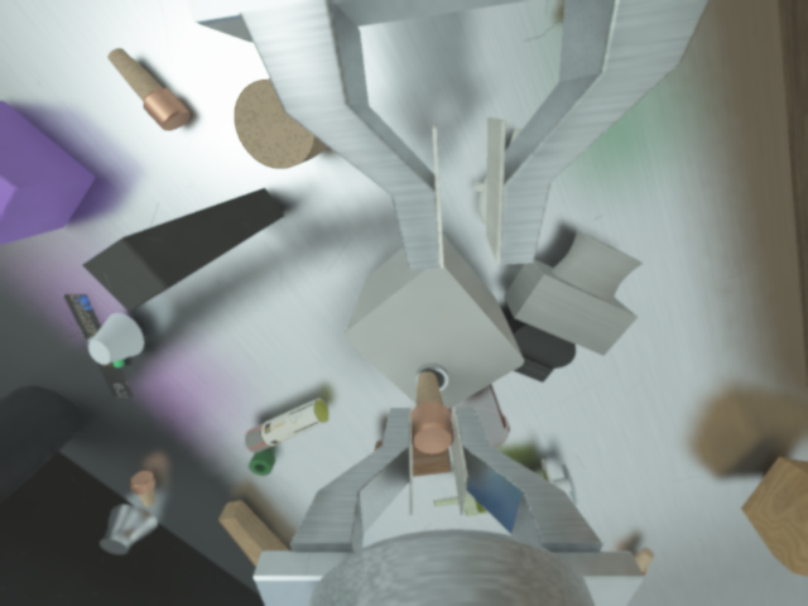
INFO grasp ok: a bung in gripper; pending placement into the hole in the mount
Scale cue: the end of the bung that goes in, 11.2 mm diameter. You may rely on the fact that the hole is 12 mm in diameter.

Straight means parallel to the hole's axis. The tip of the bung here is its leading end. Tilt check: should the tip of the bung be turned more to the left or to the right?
right
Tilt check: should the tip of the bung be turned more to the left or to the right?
right
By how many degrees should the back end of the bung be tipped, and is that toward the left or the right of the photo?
2°, toward the left.
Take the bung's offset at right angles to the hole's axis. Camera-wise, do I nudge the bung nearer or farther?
farther
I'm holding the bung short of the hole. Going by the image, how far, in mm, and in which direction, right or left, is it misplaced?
2.2 mm, left
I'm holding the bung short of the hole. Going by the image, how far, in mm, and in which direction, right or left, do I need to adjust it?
2.2 mm, right
